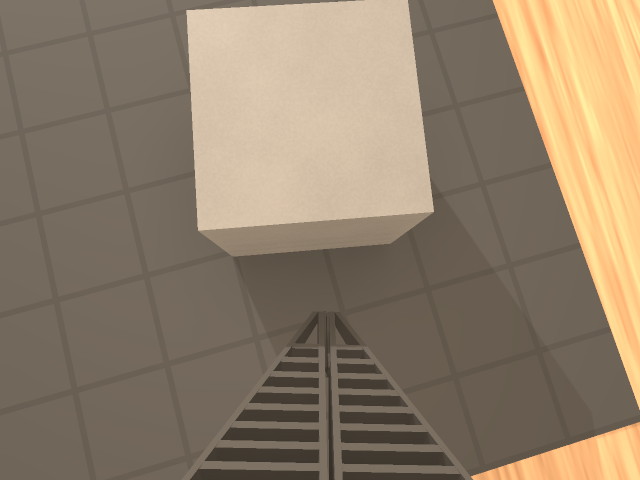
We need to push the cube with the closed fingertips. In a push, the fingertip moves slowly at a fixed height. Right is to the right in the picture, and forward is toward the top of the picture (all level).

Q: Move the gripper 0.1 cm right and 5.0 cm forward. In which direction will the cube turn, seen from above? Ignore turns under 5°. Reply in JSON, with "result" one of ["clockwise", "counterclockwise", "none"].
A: {"result": "counterclockwise"}

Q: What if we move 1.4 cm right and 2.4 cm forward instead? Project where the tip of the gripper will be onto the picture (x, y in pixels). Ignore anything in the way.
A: [368, 240]

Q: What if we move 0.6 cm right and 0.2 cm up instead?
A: [344, 317]

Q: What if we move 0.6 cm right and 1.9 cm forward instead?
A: [344, 257]
